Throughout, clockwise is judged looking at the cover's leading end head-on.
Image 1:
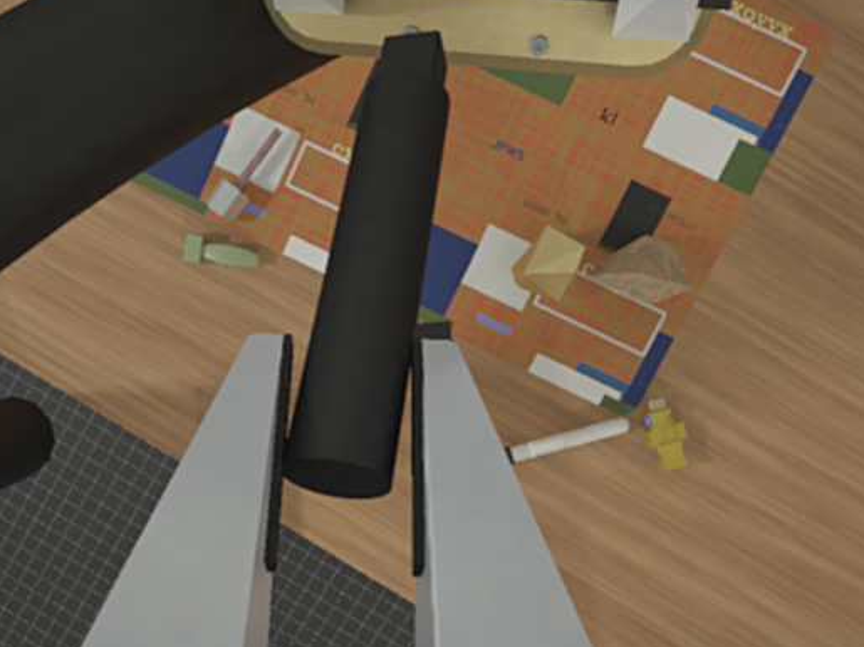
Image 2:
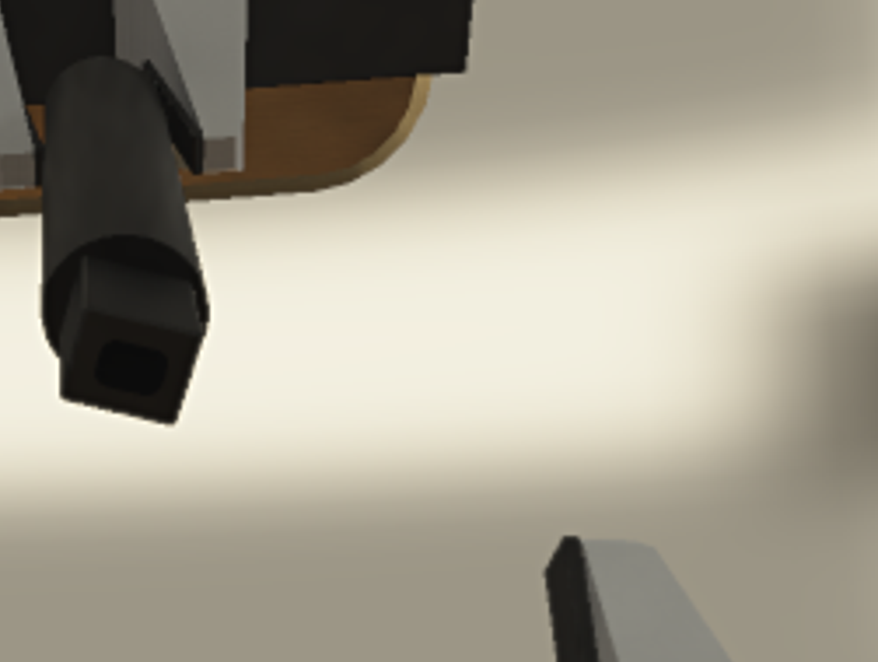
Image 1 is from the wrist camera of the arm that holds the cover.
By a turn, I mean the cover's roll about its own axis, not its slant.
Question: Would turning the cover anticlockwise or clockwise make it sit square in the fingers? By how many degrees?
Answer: 17 deg anticlockwise

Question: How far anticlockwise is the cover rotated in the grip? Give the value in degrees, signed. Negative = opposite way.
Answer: -17

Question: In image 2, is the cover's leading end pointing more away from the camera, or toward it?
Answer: Toward
